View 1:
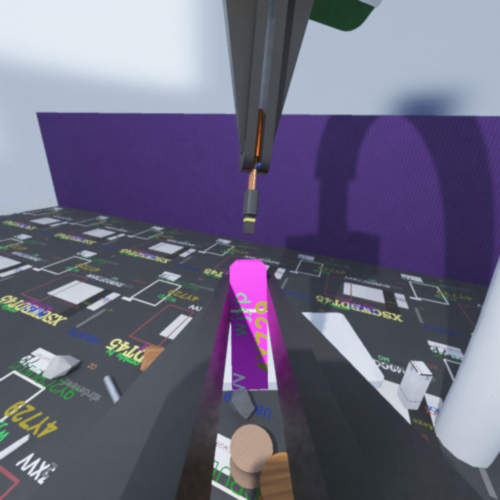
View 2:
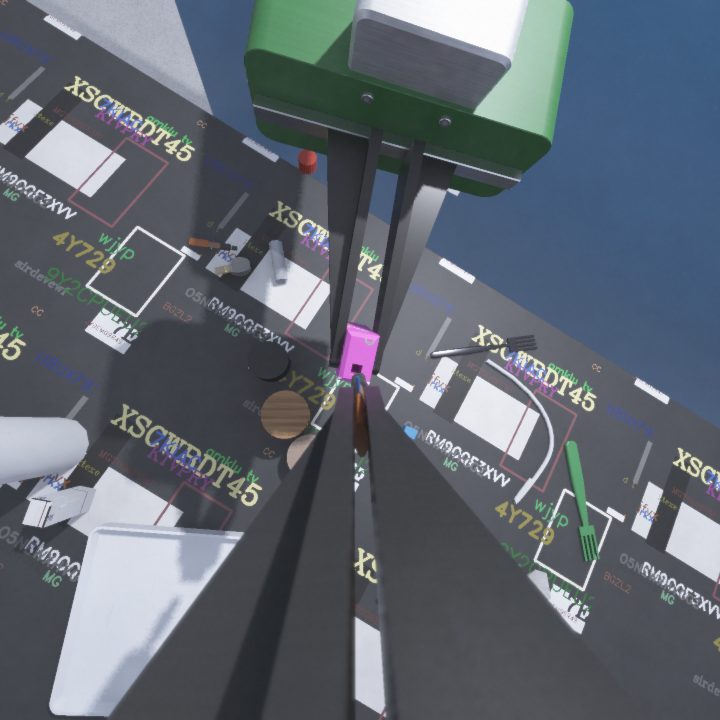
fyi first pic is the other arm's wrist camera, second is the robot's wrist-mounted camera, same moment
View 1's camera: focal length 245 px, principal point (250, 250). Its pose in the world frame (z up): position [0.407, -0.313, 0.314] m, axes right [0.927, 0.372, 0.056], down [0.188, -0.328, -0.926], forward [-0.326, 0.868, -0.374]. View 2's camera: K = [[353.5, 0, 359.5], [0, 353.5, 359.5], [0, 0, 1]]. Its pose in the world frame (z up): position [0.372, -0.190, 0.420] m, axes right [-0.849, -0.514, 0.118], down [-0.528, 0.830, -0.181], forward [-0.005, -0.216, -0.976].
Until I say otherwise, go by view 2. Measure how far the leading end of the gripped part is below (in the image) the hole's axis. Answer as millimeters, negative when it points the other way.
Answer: 0.5

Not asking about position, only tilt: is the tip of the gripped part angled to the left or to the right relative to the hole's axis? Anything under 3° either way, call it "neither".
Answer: right

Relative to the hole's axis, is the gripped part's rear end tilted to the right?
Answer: no

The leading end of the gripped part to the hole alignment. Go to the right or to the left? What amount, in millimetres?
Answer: right, 0.3 mm

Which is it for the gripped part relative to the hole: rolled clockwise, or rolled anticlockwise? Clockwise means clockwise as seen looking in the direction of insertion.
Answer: anticlockwise

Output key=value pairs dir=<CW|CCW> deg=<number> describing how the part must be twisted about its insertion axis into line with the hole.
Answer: dir=CW deg=16.1

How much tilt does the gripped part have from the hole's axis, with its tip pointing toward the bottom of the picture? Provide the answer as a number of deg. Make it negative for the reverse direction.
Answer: -1.4
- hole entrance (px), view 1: (248, 260)
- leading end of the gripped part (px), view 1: (248, 233)
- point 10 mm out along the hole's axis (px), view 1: (247, 238)
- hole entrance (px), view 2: (356, 369)
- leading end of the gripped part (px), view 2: (358, 377)
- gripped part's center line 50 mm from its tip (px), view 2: (360, 430)
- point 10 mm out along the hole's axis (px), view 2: (359, 375)
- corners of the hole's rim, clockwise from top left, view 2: (352, 363), (362, 365), (360, 375), (350, 373)
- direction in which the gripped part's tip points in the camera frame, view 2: [-0.01, -0.23, 0.97]
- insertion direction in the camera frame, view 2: [-0.12, -0.20, 0.97]
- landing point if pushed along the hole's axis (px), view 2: (355, 370)
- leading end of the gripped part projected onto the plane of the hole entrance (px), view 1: (248, 260)
